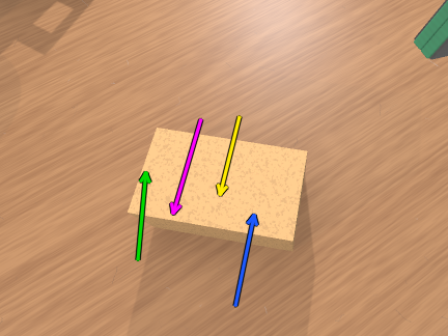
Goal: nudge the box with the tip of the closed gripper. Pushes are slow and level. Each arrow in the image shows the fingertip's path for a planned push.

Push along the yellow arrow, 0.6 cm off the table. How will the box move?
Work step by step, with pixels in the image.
The push goes from [239, 117] to [220, 194].
In the image, it goes mostly down.
The center of mass is at [226, 191]. Projected to the push's height, it's at [230, 198].
The push's line passes left of the center of mass.
Pushing down, left of the center of mass, turns it counterclockwise.
Answer: It slides, and turns counterclockwise by about 15° (seen from above).
